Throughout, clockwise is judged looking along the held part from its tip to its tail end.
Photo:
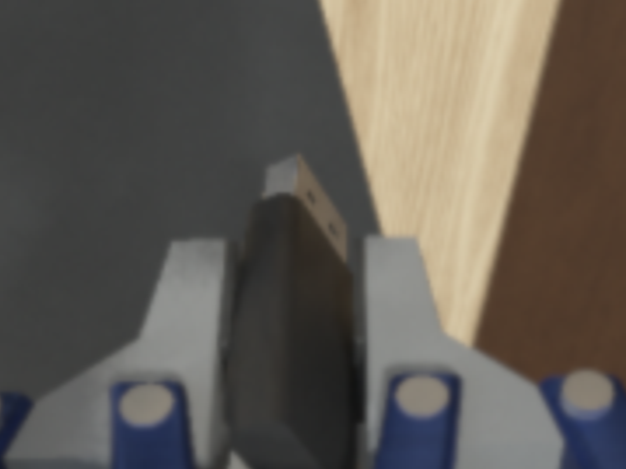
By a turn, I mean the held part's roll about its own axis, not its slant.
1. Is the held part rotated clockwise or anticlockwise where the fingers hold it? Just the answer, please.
Clockwise

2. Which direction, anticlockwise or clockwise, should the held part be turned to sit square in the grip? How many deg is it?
27° anticlockwise
